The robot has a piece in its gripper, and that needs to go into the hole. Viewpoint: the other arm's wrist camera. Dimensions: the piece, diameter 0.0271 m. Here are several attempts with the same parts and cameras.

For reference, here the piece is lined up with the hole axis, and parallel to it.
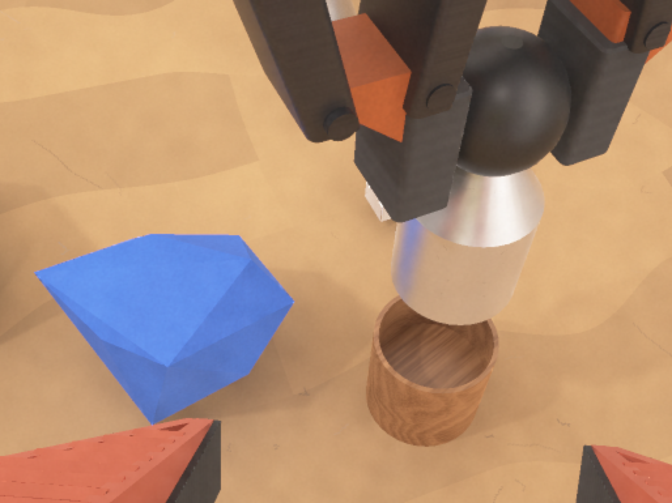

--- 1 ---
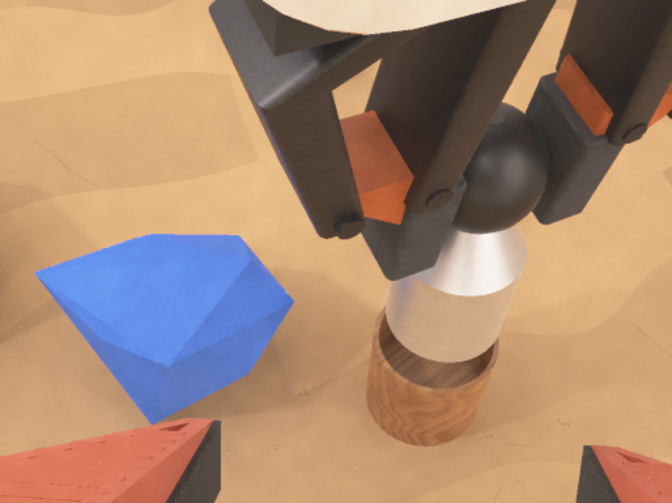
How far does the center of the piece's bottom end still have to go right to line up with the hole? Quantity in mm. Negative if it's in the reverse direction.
-0.2
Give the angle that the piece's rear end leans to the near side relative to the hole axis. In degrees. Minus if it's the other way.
0
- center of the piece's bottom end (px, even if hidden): (443, 313)
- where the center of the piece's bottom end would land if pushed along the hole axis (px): (437, 337)
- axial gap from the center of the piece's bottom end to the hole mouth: 10.1 mm
